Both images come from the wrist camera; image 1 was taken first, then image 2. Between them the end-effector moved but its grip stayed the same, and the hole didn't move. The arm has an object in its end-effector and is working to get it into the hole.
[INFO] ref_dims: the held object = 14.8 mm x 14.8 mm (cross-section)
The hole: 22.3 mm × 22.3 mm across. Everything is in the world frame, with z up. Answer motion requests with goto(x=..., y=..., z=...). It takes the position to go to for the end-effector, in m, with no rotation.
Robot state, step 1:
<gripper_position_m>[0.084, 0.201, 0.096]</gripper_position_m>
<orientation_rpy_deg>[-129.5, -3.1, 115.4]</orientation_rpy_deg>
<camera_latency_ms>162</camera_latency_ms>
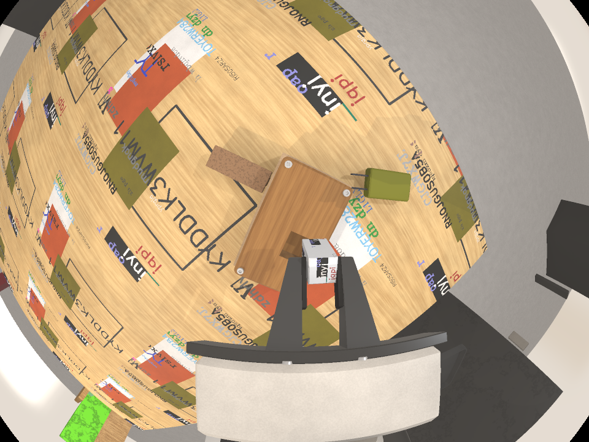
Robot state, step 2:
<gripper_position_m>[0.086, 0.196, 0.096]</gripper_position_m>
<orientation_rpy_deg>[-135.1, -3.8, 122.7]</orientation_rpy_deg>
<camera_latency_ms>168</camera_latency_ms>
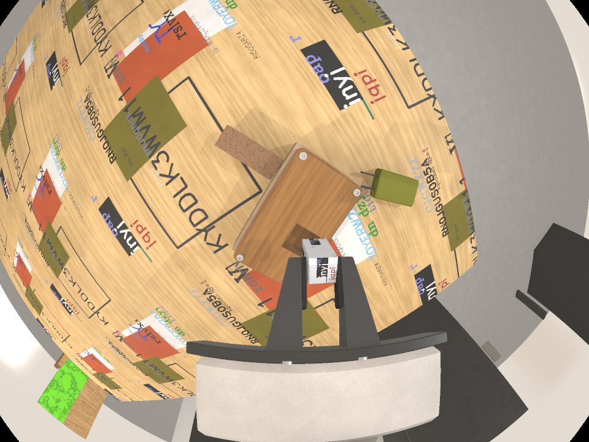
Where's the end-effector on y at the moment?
0.196
